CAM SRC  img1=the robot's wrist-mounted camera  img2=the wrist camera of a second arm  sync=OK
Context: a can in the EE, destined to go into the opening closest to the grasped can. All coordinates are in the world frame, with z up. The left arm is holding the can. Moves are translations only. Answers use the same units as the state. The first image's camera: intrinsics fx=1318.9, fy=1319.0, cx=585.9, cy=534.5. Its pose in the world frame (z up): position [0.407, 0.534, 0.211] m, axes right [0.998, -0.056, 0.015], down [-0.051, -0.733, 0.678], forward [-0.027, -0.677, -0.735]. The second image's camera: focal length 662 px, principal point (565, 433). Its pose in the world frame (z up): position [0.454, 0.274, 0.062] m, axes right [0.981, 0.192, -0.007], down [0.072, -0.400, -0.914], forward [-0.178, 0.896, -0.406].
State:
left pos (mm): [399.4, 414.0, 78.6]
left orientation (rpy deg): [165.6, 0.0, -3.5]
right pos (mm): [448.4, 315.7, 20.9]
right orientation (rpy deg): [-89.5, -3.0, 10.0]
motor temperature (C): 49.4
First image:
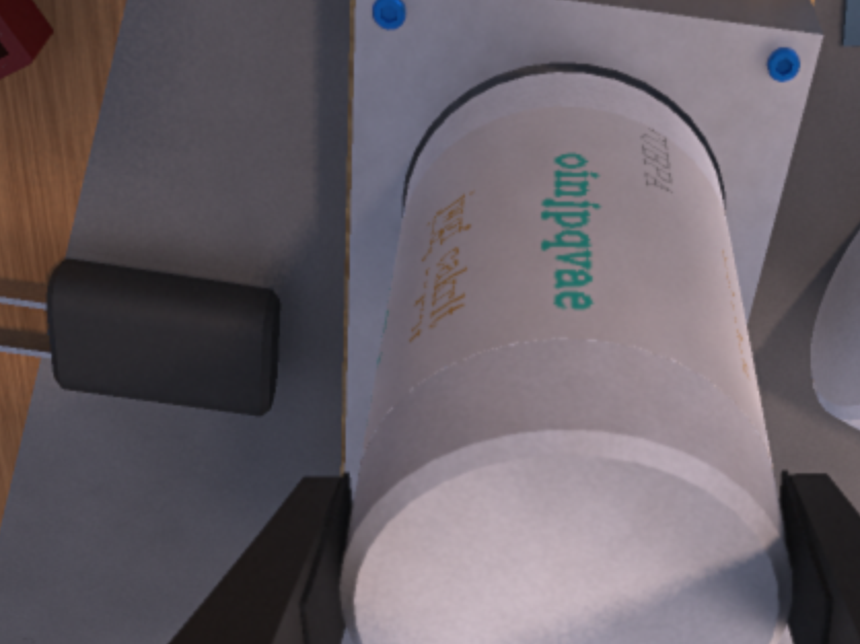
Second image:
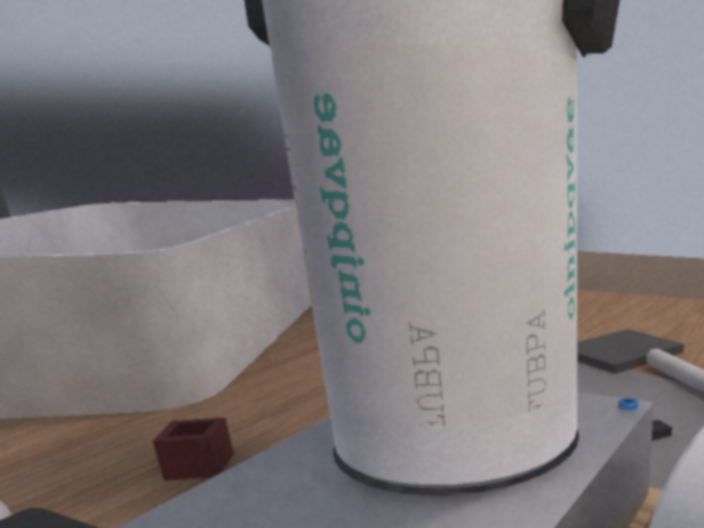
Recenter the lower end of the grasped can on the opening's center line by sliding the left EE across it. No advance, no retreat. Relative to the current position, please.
[-0.1, 0.0, 0.0]
